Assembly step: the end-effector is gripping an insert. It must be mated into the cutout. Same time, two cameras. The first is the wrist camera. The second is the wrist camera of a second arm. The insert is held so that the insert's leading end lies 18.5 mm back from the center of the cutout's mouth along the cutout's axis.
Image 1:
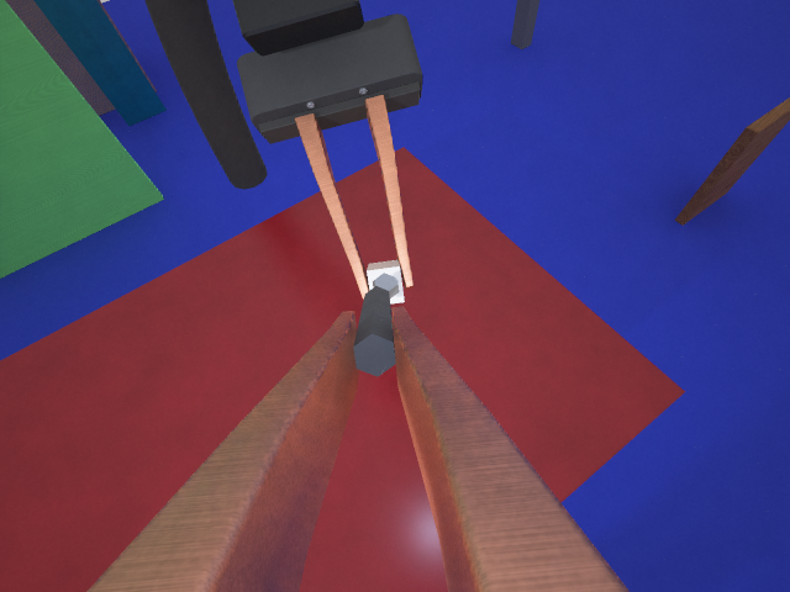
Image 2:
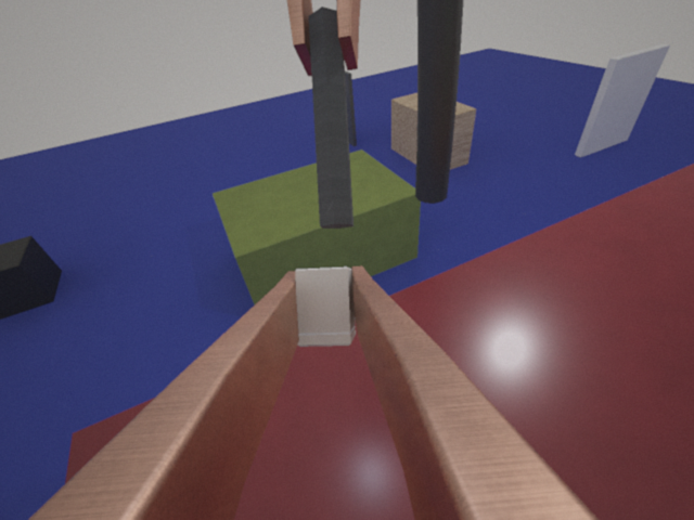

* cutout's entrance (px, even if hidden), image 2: [326, 269]
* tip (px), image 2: [337, 226]
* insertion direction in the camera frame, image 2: [0.04, 1.00, -0.07]
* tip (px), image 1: [377, 299]
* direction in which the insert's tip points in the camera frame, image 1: [-0.03, -0.20, 0.98]
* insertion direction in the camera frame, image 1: [-0.02, -0.23, 0.97]
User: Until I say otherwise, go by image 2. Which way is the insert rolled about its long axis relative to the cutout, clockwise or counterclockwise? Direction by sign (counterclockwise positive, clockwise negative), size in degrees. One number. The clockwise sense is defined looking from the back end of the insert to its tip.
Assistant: -1
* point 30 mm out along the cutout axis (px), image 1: [385, 298]
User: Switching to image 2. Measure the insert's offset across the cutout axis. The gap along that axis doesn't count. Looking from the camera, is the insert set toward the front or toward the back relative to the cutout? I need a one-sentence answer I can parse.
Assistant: It is set toward the back.
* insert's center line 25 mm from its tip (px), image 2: [333, 169]
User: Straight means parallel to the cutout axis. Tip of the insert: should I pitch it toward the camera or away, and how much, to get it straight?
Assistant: Toward, 2°
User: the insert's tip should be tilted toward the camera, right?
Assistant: yes
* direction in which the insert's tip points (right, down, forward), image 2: [0.06, 1.00, -0.04]
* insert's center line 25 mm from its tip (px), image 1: [377, 309]
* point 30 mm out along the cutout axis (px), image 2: [323, 199]
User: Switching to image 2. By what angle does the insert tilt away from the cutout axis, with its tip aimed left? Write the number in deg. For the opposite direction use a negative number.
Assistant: -1
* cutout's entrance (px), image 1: [385, 286]
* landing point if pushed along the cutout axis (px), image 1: [378, 292]
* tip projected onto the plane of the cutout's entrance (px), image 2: [338, 269]
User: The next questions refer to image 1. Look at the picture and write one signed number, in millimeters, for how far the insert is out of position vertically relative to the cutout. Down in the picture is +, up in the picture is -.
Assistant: +3 mm
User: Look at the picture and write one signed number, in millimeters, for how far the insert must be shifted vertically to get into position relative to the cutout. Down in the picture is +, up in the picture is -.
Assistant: -3 mm
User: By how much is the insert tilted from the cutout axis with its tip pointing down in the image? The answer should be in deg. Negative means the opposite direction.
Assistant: +2
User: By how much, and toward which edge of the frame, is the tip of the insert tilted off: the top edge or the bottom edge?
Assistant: 2° toward the bottom edge
